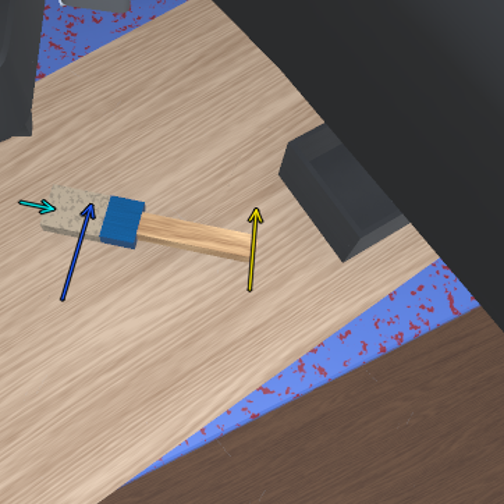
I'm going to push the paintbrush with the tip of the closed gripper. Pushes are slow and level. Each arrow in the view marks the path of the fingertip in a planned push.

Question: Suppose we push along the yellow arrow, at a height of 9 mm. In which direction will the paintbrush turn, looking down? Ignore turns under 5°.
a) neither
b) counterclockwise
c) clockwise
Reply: b
